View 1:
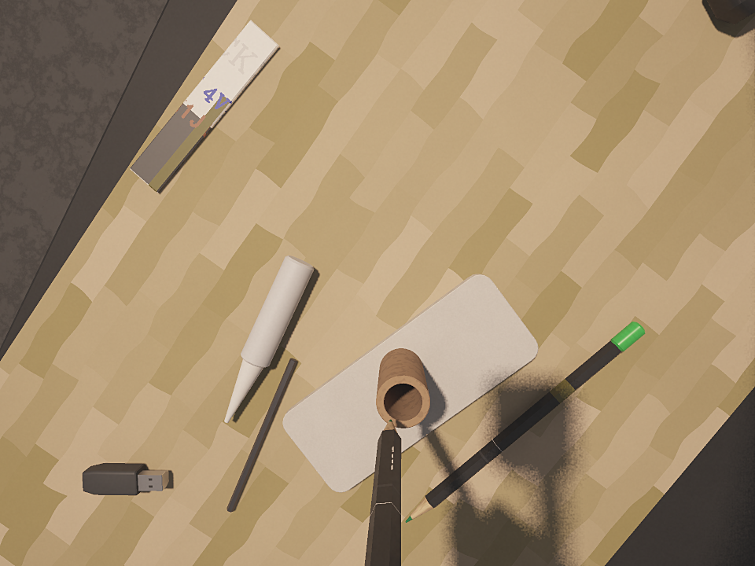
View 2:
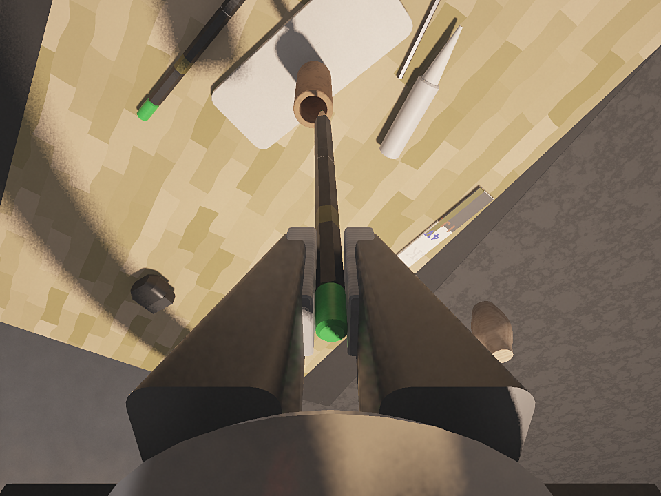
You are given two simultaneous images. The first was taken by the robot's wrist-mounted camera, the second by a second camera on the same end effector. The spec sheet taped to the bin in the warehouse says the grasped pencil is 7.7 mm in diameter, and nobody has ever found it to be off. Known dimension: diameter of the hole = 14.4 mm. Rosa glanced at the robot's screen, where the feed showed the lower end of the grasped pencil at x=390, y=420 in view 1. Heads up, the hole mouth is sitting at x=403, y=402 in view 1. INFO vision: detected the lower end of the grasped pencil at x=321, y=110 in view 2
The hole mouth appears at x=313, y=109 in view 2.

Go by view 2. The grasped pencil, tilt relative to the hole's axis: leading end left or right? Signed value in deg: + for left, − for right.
0.7
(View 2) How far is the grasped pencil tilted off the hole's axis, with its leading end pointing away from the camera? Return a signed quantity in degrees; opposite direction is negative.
2.2
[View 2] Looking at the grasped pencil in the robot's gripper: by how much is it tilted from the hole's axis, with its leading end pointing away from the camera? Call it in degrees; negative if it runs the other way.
2.2
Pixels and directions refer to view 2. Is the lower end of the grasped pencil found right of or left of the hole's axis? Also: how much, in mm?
Right, 4 mm
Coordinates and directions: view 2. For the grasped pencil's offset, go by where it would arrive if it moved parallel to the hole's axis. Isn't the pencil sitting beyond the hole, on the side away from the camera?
No
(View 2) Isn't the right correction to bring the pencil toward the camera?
No
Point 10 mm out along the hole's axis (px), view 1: x=403, y=411
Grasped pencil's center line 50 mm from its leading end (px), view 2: x=323, y=154
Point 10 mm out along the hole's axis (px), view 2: x=312, y=117
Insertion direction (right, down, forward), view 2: [-0.02, -0.64, 0.77]
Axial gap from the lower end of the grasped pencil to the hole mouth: 9 mm
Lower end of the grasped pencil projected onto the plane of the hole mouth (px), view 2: x=321, y=102
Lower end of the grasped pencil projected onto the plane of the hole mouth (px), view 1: x=390, y=411
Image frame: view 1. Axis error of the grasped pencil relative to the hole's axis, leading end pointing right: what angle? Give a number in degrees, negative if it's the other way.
0.9
